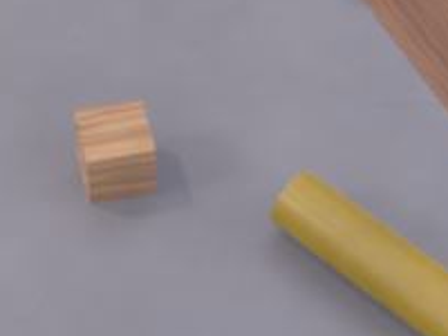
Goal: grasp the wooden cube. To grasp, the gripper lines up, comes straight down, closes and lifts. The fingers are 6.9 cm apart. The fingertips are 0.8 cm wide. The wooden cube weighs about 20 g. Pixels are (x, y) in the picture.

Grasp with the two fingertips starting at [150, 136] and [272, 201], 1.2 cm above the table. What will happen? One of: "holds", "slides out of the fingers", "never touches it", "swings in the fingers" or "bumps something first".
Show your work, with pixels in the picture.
Way in: a finger hits the wooden cube at [145, 114].
Answer: bumps something first
